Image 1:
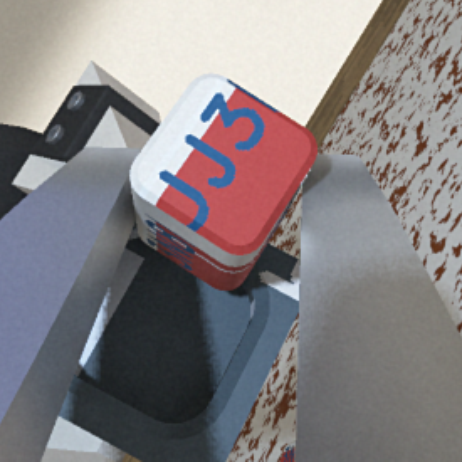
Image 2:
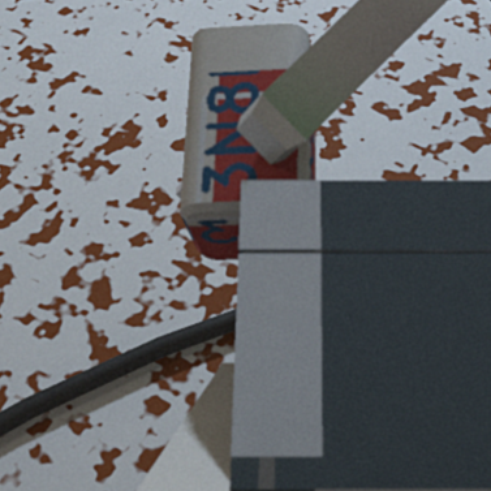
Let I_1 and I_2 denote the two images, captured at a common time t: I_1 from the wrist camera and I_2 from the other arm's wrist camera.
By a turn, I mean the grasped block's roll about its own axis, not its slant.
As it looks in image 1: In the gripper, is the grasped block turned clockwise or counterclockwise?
clockwise
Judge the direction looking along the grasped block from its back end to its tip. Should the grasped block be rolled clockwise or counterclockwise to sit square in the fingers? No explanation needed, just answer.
counterclockwise
